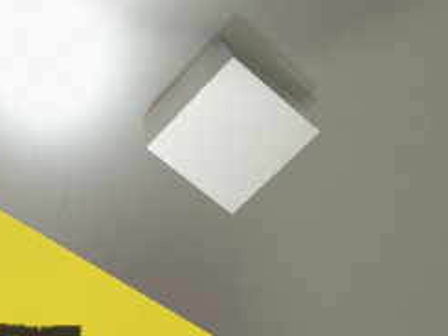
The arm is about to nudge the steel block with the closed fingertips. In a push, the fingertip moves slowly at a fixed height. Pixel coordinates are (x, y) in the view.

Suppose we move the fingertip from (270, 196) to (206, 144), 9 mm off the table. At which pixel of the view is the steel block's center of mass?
(226, 125)

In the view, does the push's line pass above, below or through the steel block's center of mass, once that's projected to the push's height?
Below it

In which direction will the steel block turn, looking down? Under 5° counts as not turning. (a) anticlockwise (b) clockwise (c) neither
b
